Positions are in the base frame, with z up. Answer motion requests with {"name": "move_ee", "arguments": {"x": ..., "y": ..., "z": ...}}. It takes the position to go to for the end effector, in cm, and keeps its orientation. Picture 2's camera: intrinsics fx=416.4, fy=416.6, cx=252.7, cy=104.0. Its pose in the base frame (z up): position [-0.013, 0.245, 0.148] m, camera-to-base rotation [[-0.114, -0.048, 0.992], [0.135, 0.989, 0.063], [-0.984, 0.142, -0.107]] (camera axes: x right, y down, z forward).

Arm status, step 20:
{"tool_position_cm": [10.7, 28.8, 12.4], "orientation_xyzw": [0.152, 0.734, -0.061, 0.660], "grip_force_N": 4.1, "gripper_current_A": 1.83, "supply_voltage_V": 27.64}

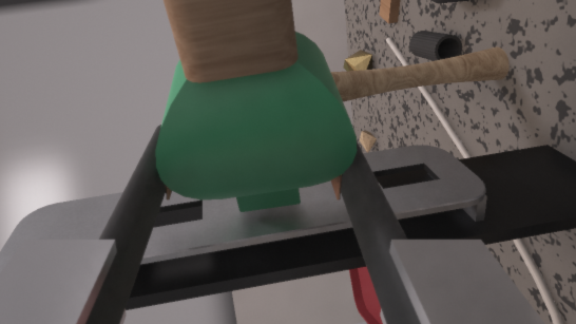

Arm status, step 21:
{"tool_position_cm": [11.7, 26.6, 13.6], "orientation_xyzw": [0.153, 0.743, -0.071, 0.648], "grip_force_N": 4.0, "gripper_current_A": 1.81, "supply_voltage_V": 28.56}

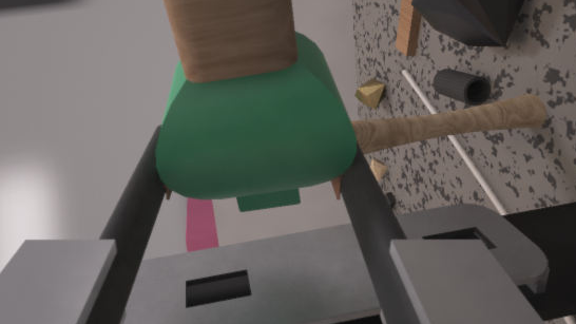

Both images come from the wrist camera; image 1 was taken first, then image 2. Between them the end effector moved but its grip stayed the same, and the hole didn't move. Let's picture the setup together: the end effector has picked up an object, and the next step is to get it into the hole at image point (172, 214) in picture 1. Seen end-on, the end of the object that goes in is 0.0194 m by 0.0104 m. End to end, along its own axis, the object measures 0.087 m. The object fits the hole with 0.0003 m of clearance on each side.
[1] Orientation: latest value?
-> [0.153, 0.743, -0.071, 0.648]

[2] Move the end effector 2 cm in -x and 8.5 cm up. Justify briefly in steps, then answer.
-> Now at [11.7, 26.6, 13.6]
Move by [-2.0, 0.0, 8.5]
x: 11.7 - 2.0 = 9.7
y: 26.6 + 0.0 = 26.6
z: 13.6 + 8.5 = 22.1
Answer: {"name": "move_ee", "arguments": {"x": 9.7, "y": 26.6, "z": 22.1}}
